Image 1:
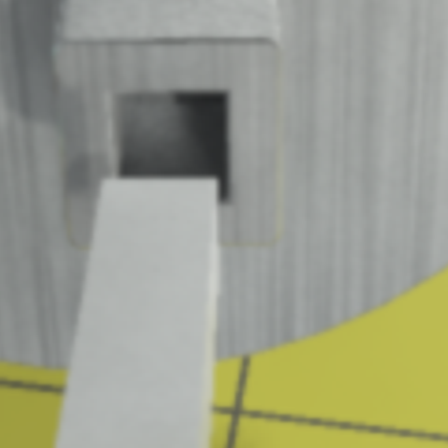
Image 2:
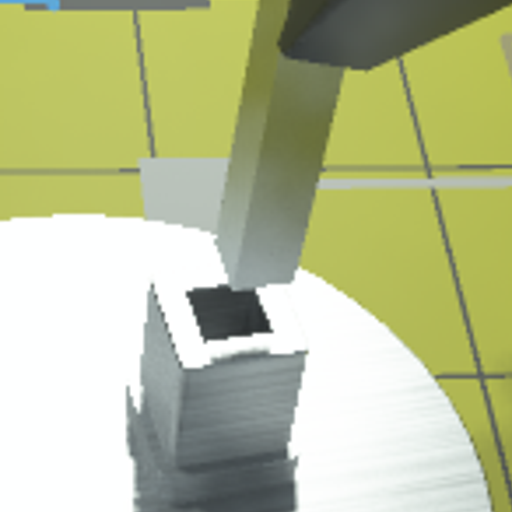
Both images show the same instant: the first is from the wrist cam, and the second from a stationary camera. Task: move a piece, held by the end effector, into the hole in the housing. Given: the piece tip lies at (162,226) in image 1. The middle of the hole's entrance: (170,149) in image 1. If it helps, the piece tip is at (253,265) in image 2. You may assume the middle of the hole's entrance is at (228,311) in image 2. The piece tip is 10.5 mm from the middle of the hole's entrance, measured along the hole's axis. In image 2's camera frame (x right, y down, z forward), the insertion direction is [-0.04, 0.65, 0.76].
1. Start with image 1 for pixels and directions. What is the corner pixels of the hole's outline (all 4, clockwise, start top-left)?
(109,94), (227,92), (229,201), (116,203)

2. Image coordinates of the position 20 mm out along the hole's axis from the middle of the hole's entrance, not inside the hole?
(167,250)

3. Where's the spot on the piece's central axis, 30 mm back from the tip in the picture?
(141,416)

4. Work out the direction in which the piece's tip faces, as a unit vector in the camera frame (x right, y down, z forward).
[0.00, -0.65, 0.76]

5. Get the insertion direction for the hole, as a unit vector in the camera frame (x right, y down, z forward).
[-0.04, -0.64, 0.77]

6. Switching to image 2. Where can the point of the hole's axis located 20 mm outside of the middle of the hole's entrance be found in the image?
(242,219)

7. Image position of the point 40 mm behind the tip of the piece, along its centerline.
(294,68)

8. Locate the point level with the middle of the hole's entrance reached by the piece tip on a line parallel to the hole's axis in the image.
(245,312)

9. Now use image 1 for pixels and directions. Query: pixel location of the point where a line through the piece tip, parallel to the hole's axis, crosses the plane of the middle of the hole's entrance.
(164,175)

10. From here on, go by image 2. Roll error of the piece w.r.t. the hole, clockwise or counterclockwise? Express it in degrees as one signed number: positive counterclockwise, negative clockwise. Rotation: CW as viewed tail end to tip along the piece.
0

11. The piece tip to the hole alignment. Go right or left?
Left

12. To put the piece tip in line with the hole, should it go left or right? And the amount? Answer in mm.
Left, 3 mm

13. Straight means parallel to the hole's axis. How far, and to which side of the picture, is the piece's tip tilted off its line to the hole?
2° to the left

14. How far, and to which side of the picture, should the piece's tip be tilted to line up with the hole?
2° to the right

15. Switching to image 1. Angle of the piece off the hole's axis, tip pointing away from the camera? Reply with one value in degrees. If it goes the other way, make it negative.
-1

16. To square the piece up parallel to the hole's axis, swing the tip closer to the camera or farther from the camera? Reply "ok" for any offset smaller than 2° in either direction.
ok

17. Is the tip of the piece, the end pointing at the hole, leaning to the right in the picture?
Yes

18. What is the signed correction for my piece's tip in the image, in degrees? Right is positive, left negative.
-2°
